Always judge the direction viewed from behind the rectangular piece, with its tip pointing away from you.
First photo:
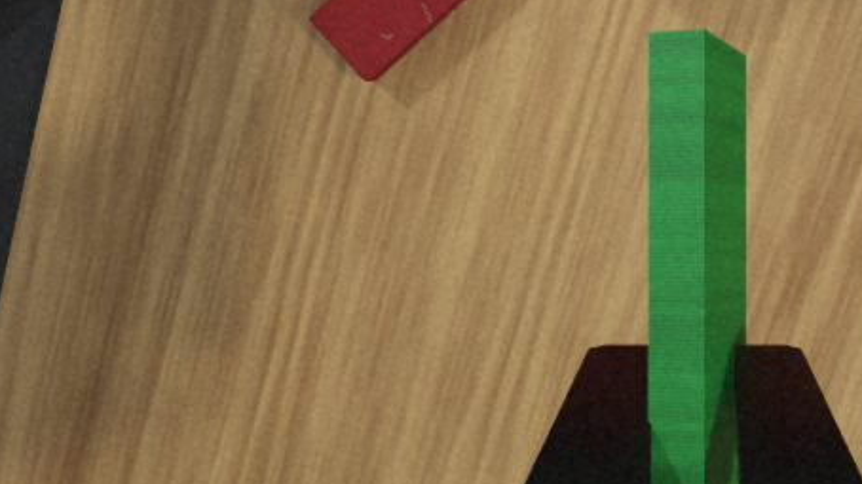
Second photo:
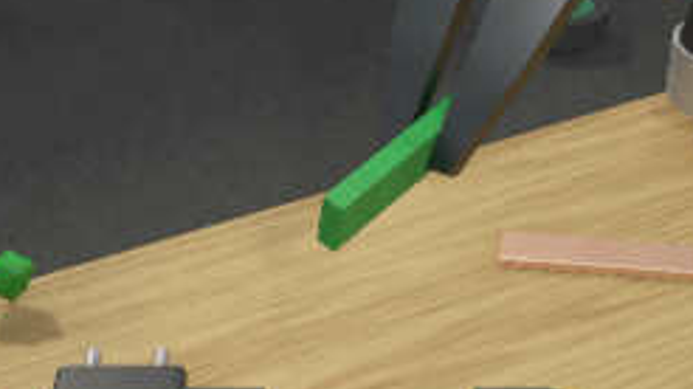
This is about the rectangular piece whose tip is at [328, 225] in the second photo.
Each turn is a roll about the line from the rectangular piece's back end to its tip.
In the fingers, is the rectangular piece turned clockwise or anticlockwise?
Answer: Anticlockwise
